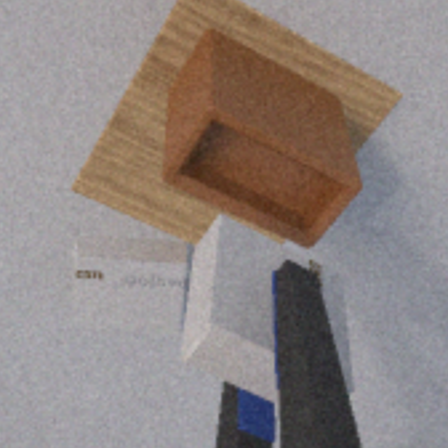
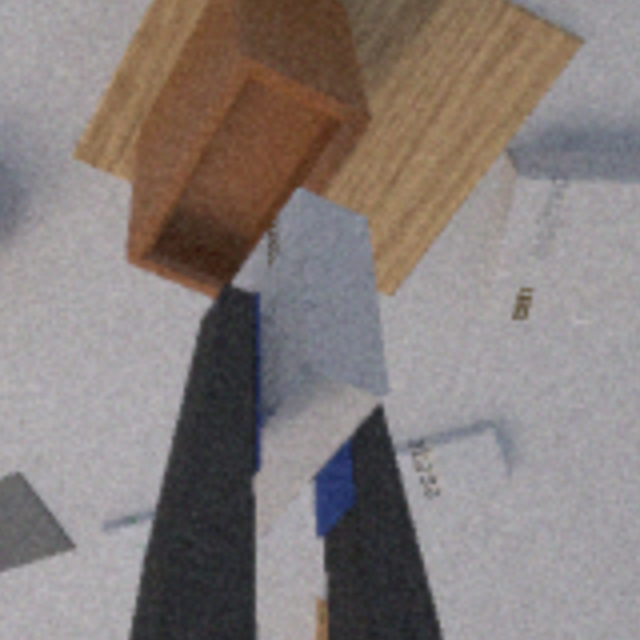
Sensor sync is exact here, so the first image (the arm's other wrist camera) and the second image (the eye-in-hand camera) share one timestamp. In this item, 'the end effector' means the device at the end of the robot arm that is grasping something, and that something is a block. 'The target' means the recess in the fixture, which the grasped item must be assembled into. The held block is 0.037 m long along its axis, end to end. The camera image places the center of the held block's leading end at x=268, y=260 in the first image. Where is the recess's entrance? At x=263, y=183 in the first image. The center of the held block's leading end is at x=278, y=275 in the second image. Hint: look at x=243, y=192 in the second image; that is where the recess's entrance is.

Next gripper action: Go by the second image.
Tilt the block's rear end 4° closer to the camera, pivoting on its leading end. Shift the block 5 mm left. Then guide it straight in.
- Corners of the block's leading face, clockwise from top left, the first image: x=221, y=215, x=337, y=274, x=312, y=302, x=199, y=246
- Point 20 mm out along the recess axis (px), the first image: x=267, y=232
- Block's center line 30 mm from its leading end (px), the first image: x=267, y=352
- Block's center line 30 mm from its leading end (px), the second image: x=282, y=418
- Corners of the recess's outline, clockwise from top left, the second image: x=253, y=82, x=344, y=125, x=235, y=290, x=150, y=254
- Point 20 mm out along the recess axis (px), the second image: x=247, y=260
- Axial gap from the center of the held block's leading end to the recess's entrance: 24 mm
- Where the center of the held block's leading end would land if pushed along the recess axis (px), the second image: x=271, y=190
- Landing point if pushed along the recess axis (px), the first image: x=262, y=198
